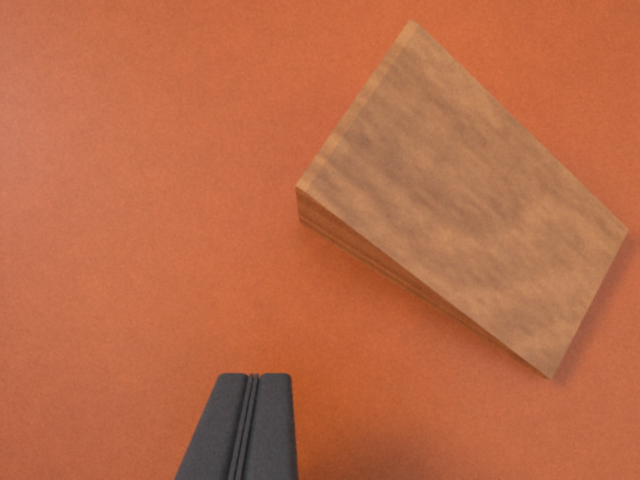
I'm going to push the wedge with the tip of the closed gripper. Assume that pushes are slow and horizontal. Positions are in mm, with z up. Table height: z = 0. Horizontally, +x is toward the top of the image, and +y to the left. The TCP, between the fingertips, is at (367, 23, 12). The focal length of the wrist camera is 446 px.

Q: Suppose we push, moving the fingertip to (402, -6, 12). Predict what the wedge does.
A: It slides along with almost no turn.

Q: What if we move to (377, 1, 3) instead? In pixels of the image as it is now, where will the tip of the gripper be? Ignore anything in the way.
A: (369, 366)

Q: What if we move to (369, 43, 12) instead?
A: (149, 413)
